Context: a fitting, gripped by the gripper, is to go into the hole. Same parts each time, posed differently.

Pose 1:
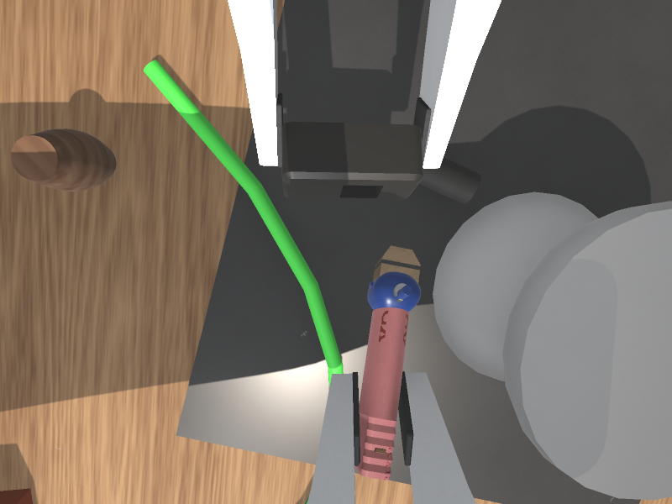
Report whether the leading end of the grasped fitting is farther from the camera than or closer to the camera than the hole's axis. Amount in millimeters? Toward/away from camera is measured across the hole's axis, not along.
closer, 6.8 mm

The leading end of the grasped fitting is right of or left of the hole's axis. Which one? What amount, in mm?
right, 10.2 mm

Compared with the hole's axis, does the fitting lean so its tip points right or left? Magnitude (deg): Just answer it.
right, 10°

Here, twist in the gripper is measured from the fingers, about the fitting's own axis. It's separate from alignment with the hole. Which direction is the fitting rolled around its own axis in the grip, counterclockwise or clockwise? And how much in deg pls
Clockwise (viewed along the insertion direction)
clockwise, 8°

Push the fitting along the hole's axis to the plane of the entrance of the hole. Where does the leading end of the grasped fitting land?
(395, 182)

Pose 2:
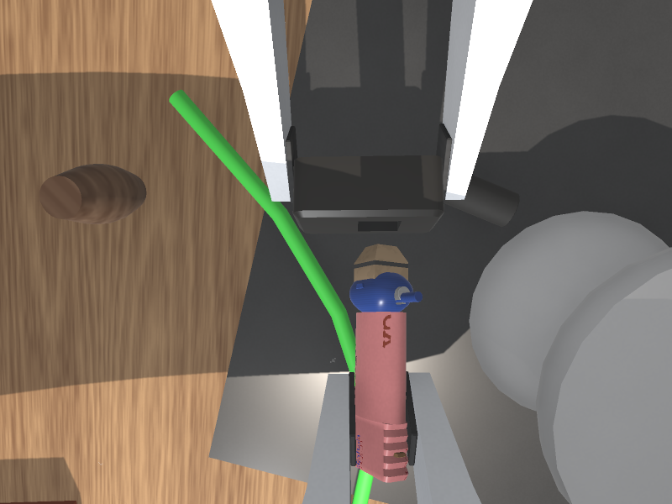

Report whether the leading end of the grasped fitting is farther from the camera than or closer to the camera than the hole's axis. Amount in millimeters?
closer, 5.9 mm

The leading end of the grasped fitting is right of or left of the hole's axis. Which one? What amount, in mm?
right, 0.5 mm

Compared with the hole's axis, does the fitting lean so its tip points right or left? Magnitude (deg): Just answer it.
right, 2°

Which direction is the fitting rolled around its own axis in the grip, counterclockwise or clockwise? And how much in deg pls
clockwise, 30°

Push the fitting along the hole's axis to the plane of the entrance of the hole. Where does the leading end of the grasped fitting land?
(380, 221)

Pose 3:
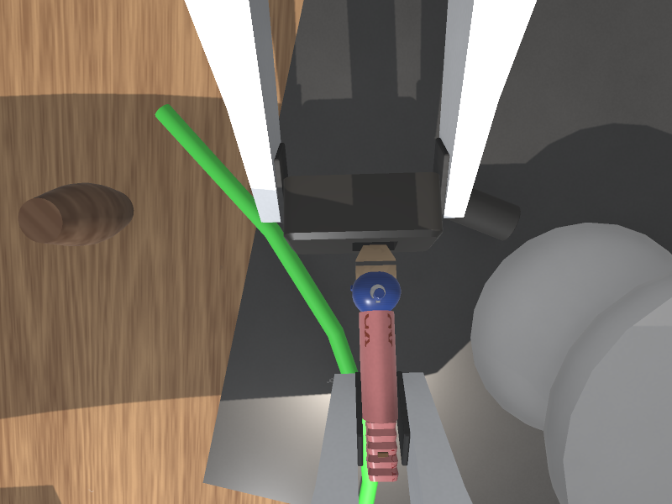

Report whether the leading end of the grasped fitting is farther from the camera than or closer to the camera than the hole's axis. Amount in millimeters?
0.0 mm

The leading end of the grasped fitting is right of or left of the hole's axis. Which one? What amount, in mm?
0.0 mm

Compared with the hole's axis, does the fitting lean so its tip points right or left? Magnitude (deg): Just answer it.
0°

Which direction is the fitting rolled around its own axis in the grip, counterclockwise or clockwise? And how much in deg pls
0°

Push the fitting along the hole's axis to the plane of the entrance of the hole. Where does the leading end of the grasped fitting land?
(374, 246)

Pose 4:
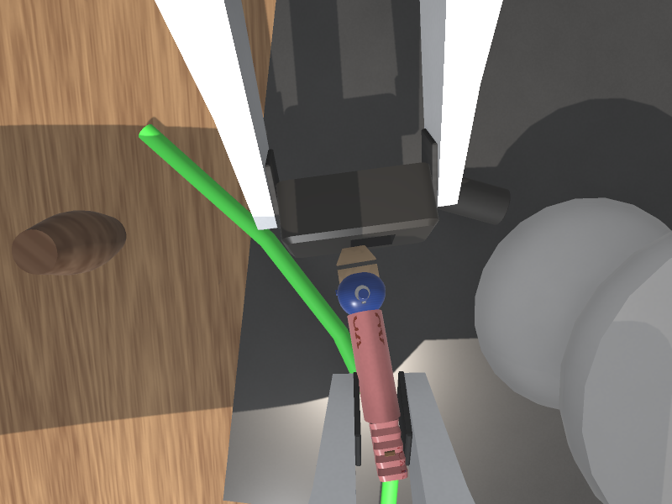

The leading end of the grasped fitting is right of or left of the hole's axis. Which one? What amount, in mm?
left, 5.2 mm

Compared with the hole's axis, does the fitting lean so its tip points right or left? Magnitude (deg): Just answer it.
left, 2°

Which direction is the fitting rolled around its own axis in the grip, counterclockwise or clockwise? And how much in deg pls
0°

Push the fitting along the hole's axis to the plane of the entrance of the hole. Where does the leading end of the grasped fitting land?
(352, 244)

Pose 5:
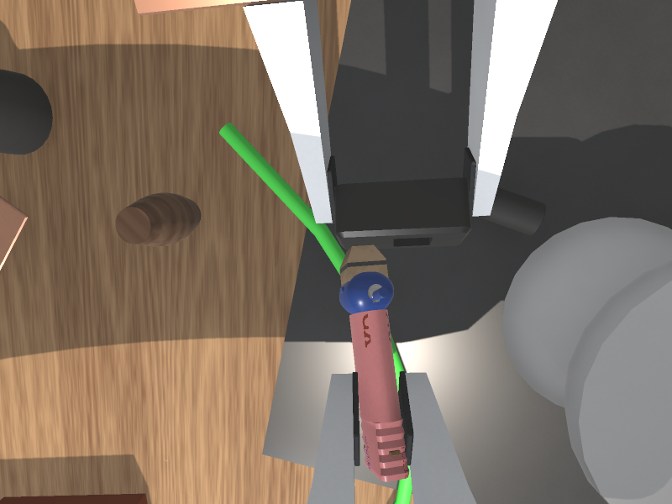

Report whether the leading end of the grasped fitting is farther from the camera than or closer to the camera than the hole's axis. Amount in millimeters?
closer, 21.1 mm

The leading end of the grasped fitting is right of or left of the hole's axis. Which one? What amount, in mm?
left, 14.9 mm

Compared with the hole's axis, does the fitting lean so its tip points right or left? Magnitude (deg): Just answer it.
left, 5°

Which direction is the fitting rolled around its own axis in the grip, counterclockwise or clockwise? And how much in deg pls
clockwise, 13°

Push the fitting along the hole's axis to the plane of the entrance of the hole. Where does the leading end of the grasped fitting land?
(359, 228)

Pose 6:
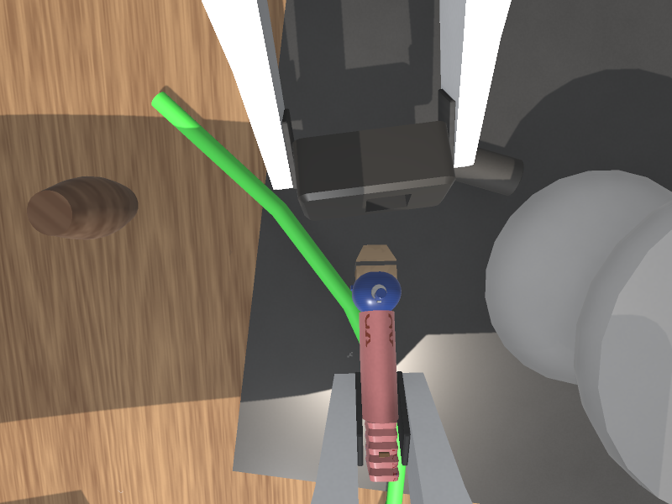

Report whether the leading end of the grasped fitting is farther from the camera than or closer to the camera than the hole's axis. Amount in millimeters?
farther, 1.0 mm

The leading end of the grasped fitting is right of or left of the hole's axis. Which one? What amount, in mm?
left, 5.1 mm

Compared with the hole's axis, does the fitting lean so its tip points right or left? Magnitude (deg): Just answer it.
right, 6°

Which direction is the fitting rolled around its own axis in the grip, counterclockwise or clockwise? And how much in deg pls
clockwise, 2°

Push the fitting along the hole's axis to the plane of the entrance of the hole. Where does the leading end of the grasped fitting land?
(368, 207)

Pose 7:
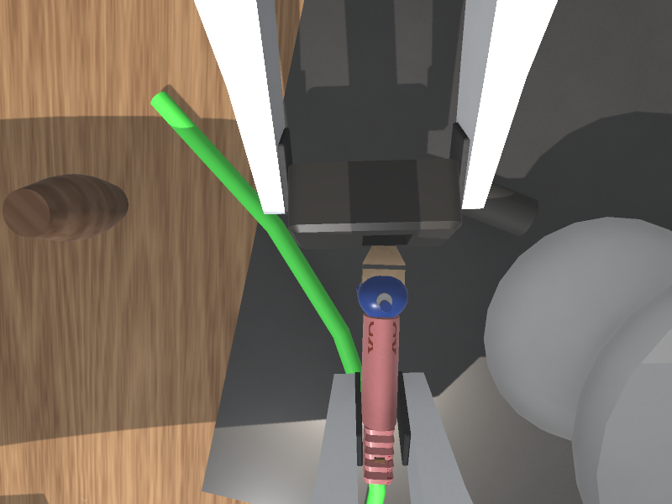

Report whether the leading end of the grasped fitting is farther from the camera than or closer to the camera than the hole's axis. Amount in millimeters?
farther, 3.2 mm

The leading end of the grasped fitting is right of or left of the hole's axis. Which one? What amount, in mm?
left, 0.8 mm

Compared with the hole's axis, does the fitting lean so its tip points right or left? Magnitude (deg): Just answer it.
right, 4°

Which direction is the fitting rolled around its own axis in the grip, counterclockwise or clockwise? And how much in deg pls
0°

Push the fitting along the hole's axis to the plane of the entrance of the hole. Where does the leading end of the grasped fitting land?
(383, 243)

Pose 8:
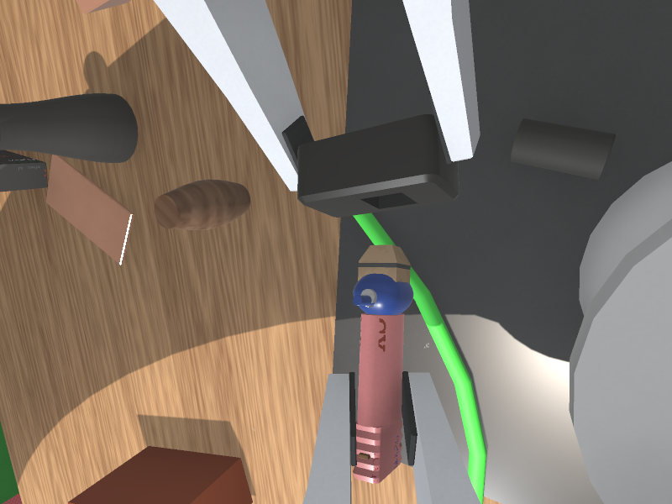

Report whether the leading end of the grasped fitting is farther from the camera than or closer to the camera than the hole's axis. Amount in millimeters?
closer, 1.5 mm

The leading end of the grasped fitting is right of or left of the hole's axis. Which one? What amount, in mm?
left, 1.3 mm

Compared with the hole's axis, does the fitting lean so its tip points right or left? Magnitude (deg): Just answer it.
right, 3°

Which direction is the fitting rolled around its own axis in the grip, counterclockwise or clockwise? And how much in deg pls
counterclockwise, 26°

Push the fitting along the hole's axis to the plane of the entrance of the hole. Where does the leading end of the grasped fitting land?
(384, 199)
